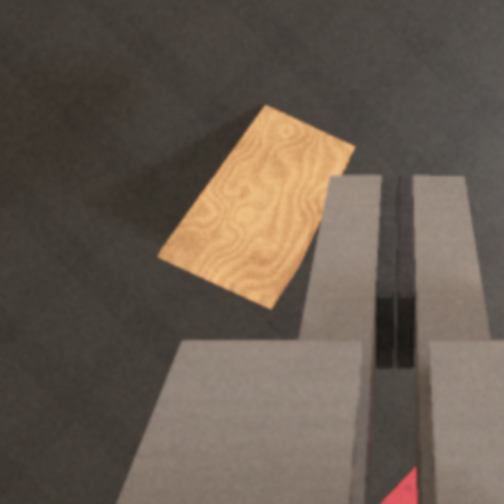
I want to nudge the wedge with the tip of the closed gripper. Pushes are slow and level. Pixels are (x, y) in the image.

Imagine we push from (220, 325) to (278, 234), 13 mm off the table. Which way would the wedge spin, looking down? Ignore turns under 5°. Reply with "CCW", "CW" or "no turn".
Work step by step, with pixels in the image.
In the image, it goes mostly up.
The center of mass is at (264, 210).
The push's line passes right of the center of mass.
Pushing up, right of the center of mass, turns it counterclockwise.
Answer: CCW
